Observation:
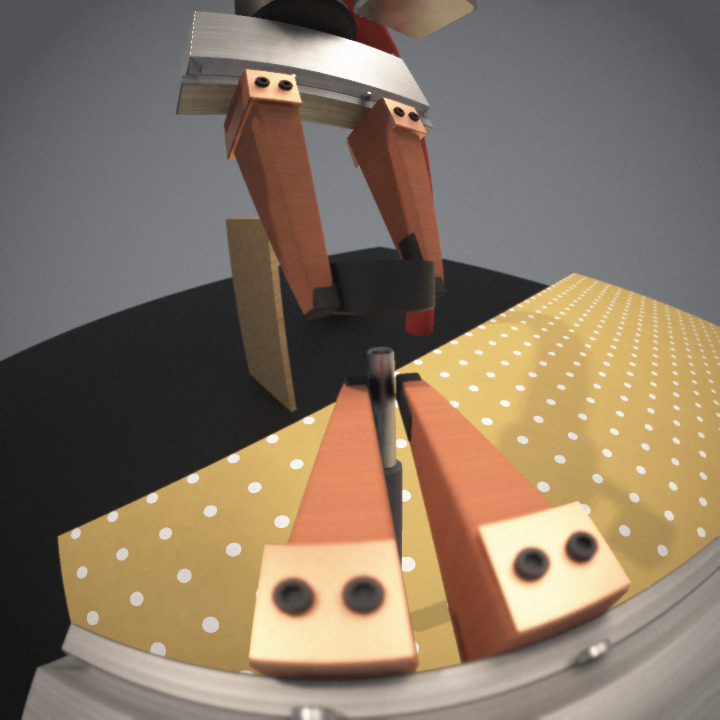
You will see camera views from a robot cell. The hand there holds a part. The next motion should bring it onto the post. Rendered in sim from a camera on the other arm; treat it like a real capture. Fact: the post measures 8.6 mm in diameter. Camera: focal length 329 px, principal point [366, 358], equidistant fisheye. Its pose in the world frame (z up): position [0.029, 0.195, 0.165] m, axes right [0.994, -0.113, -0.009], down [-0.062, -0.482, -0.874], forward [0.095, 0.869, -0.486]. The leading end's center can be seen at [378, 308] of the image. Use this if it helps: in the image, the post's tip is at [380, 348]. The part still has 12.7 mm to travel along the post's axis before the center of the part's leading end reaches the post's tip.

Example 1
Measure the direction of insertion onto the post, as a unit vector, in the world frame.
[0.01, -0.29, -0.96]

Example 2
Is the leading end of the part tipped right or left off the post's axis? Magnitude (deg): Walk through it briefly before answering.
Leading end at [378, 308]
10 mm back along its center line: [377, 277]
If it were straight, that would be at [377, 277]
The difference has a component of 0.4 px right
At about 3.19 px/mm, that's 0.4 / 3.19 = 0.1 mm
Its rear end leans asin(0.1 / 10) = 1° that way, so its leading end points left
Final answer: 1° left

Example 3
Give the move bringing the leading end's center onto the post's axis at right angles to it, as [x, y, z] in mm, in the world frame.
[-0.4, -1.5, 0.4]

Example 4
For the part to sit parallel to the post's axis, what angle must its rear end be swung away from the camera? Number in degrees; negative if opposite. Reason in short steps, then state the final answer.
If it were straight, the part would be seen about 87° from end-on
It's seen about 84° from end-on
Its rear end leans 87 - 84 = 3° towards the camera, so its leading end points away from the camera
Final answer: 3
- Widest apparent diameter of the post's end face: 21 px
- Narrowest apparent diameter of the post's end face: 4 px
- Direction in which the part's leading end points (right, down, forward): [0.04, 0.97, 0.24]
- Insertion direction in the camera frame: [0.05, 0.98, 0.21]
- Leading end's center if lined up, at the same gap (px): [378, 308]
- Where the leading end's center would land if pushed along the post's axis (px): [380, 348]
